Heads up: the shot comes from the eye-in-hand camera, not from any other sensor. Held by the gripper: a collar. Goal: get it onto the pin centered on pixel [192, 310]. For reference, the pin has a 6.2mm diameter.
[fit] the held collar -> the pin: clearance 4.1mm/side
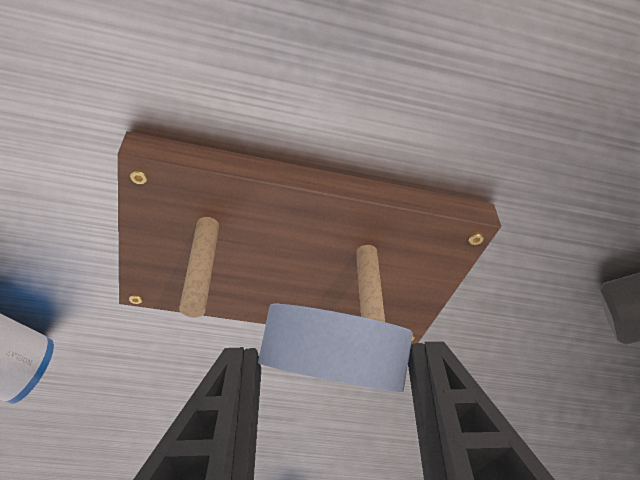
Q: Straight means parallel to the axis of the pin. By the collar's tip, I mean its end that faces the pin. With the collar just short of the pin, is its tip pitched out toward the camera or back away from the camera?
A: Out toward the camera
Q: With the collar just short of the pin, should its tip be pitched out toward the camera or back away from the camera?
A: Back away from the camera
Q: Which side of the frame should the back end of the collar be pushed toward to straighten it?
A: Right
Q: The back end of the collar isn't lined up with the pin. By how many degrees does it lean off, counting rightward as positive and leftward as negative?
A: -7°
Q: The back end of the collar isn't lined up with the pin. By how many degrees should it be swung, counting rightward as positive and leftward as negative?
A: +7°
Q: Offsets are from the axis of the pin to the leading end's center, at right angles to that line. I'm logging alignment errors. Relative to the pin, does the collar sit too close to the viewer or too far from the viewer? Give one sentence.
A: It sits too close to the viewer.
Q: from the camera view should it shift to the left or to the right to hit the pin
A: to the left
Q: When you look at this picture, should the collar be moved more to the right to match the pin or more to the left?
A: left
